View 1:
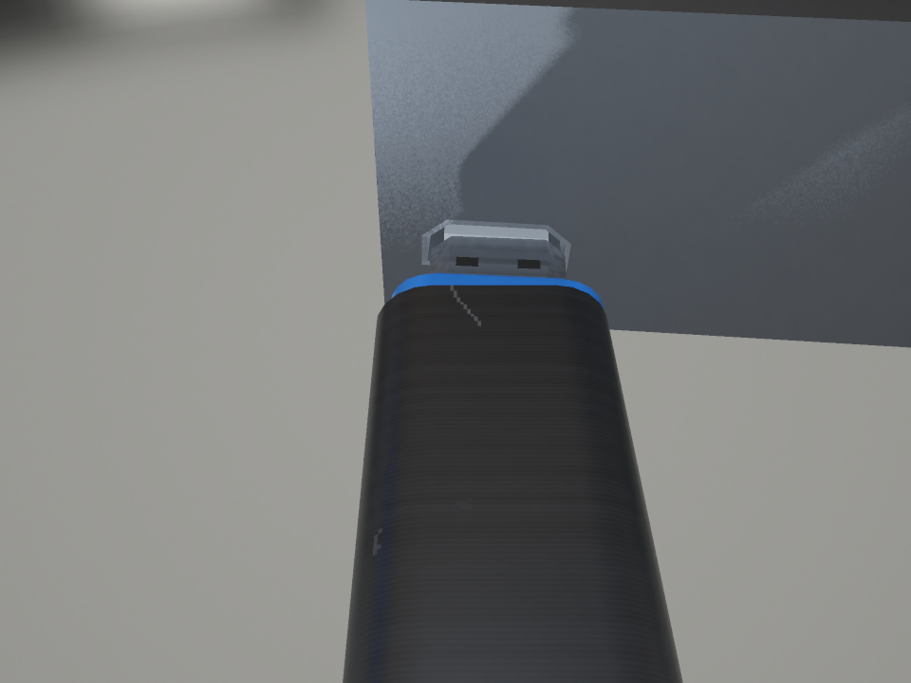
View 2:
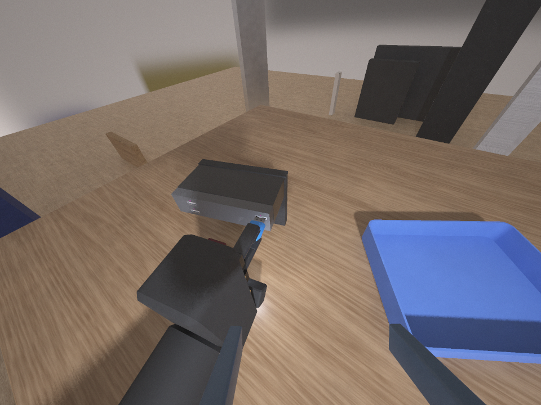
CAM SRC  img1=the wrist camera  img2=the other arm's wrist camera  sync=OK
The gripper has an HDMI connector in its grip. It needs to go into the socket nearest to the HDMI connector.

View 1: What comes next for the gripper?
It's lined up and straight, so guide it straight in.
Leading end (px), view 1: [497, 253]
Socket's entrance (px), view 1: [495, 245]
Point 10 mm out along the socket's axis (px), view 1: [492, 311]
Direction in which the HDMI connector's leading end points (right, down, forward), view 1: [0.06, -0.71, 0.70]
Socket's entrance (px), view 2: [260, 217]
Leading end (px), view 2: [260, 218]
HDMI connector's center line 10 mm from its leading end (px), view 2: [257, 224]
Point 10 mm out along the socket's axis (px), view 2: [258, 223]
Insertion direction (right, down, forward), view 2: [0.30, -0.69, 0.66]
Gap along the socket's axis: 1.0 mm
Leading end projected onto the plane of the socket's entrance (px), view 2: [260, 217]
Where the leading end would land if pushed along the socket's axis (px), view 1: [498, 246]
